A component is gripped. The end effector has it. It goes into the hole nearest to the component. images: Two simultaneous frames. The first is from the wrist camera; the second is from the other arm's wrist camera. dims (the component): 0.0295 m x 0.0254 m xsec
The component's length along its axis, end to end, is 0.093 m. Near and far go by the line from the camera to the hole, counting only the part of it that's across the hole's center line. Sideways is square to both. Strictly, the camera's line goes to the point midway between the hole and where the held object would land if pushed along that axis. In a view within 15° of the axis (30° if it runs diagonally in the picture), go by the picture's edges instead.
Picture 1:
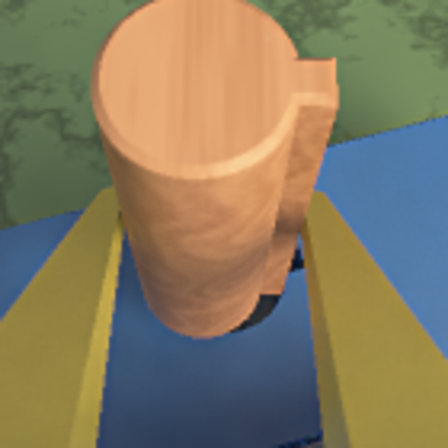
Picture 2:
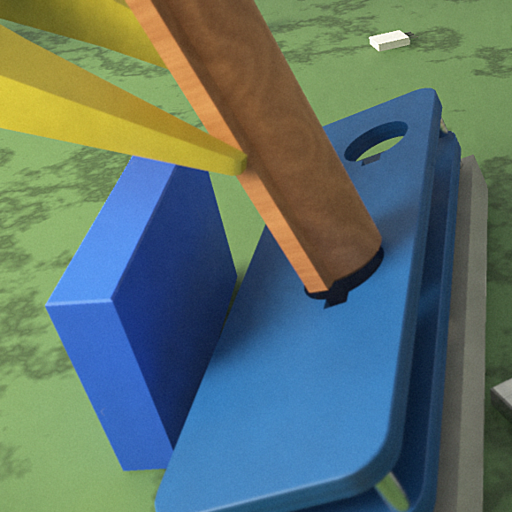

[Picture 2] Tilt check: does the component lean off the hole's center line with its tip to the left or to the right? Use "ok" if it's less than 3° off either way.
ok
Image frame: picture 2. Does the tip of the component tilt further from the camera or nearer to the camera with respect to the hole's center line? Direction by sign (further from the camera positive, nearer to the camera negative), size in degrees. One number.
-2
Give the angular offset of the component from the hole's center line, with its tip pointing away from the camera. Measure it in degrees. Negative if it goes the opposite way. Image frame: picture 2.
-2
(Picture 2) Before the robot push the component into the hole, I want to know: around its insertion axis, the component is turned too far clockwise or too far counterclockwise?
Too far clockwise
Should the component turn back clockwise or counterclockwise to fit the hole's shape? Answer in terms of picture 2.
counterclockwise
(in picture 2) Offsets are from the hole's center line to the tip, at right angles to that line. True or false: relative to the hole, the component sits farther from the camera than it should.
True
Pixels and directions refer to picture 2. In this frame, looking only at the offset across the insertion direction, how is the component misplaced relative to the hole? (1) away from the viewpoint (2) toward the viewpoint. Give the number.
1
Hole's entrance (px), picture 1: [225, 273]
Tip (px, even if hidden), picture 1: [201, 280]
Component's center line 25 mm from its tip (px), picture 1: [200, 245]
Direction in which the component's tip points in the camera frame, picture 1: [-0.02, 0.39, 0.92]
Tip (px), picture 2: [344, 258]
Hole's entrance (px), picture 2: [343, 269]
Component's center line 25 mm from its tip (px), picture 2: [303, 187]
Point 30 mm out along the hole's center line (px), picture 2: [292, 184]
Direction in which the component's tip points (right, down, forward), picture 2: [0.39, 0.74, 0.55]
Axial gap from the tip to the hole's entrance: 0.001 m
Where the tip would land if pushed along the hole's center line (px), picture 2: [345, 259]
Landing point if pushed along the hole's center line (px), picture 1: [201, 281]
